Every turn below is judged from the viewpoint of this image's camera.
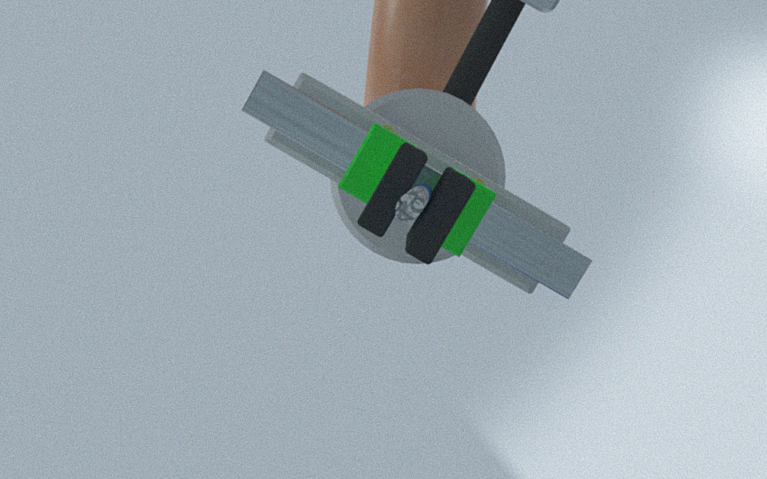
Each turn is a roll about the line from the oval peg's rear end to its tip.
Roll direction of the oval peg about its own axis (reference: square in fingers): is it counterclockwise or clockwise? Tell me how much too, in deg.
Clockwise, 7°
